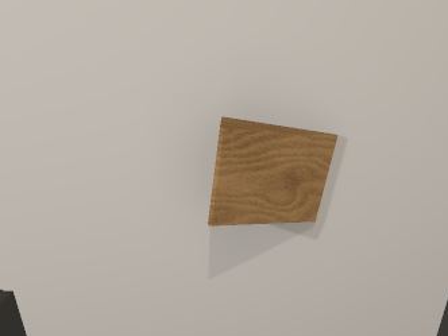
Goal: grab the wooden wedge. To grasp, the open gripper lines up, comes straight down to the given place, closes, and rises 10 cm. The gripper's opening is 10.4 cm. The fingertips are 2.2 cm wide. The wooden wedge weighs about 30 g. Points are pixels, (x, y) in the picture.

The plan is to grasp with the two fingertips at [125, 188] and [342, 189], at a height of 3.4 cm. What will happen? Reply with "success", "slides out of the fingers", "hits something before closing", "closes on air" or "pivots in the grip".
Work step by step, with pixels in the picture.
Way in: clear.
Between the pads: nothing. They close 0.5 cm short of it.
Answer: closes on air
